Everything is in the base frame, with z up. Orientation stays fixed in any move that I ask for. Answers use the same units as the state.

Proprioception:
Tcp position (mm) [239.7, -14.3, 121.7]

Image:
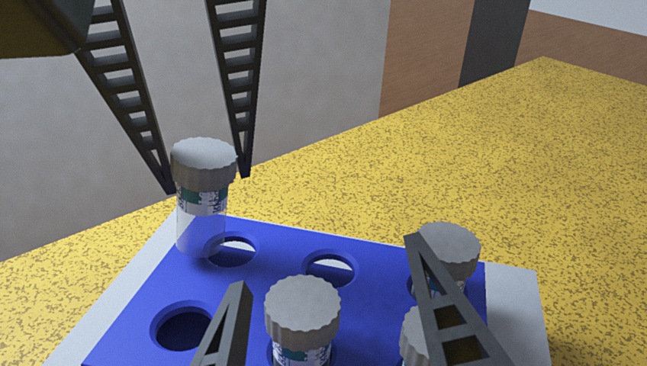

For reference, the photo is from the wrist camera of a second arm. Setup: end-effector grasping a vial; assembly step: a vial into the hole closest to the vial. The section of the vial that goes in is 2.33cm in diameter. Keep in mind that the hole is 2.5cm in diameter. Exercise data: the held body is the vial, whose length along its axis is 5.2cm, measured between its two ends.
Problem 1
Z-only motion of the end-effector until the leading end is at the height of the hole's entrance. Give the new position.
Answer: [239.7, -14.3, 113.9]
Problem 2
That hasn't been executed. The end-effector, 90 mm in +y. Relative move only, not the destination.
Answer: [0.0, 90.0, 0.0]
